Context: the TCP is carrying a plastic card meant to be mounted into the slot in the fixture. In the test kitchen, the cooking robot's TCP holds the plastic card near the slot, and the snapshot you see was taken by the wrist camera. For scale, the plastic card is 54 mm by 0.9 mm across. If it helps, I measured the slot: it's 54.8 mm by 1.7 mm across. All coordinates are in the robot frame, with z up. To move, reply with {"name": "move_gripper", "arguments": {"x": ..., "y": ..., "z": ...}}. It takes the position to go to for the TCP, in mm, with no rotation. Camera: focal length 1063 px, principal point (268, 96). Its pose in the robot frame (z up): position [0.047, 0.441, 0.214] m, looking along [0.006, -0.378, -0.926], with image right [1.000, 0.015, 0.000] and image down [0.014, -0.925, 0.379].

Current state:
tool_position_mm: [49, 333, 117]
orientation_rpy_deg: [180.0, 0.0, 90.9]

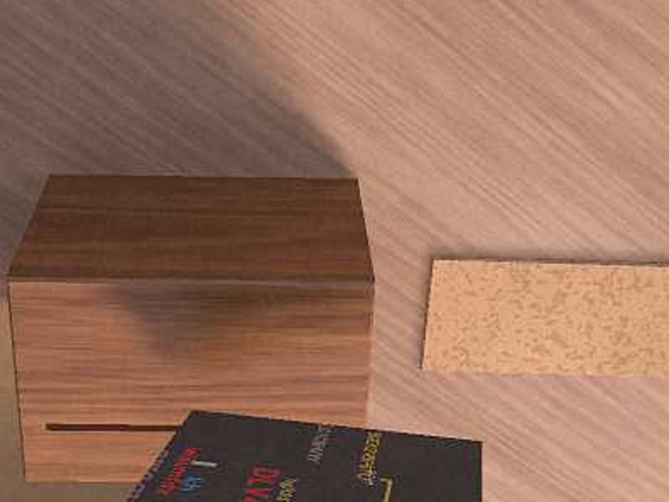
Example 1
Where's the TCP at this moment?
[49, 333, 117]
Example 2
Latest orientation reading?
[180.0, 0.0, 90.9]
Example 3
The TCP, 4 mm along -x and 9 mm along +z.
{"name": "move_gripper", "arguments": {"x": 45, "y": 333, "z": 126}}
